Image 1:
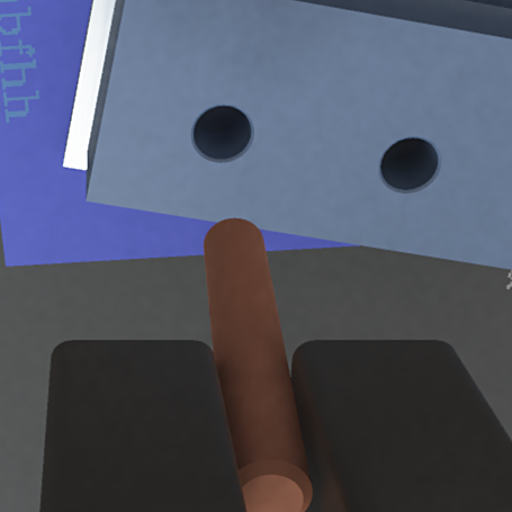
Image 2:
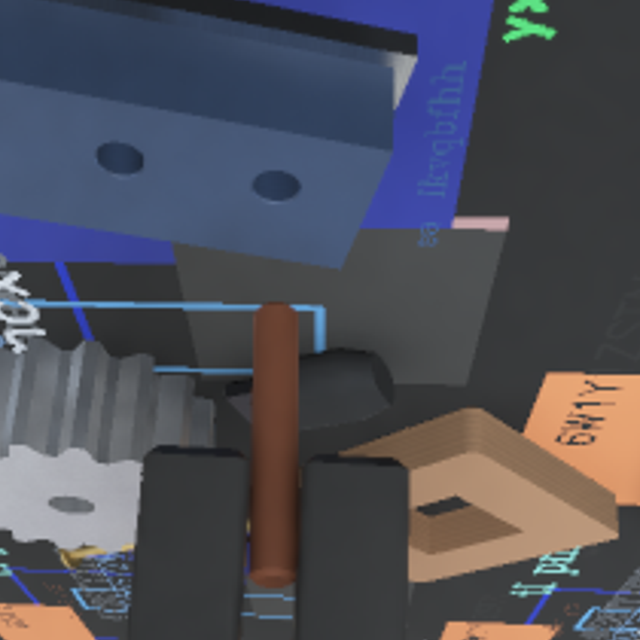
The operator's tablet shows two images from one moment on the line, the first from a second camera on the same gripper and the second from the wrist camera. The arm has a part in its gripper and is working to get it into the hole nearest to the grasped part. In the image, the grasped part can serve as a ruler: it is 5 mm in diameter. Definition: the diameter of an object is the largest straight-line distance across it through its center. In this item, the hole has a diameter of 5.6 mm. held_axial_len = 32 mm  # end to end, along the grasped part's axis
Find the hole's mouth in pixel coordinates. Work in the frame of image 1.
(222, 133)
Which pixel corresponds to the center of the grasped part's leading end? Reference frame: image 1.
(233, 241)
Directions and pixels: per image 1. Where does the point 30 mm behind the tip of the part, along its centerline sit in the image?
(267, 481)
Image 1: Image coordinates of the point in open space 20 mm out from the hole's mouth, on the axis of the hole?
(248, 228)
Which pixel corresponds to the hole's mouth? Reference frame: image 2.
(276, 187)
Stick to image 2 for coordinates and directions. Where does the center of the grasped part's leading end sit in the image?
(276, 310)
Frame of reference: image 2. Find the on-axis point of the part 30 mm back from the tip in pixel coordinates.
(273, 566)
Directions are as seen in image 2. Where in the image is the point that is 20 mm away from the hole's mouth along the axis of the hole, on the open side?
(266, 330)
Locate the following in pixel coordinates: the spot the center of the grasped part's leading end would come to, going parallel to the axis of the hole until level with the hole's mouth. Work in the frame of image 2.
(284, 177)
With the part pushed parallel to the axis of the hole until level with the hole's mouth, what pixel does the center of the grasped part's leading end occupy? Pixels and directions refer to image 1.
(212, 152)
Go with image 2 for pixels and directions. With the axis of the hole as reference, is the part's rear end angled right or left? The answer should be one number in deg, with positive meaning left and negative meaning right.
-2
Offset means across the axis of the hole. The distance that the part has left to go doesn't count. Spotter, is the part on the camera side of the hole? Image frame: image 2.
Yes
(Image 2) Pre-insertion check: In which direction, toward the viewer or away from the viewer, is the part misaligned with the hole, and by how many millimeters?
Toward the viewer, 2 mm
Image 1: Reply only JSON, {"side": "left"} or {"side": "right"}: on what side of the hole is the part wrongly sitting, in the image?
{"side": "left"}
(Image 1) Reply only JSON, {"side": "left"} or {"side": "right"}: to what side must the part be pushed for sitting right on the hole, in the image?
{"side": "right"}
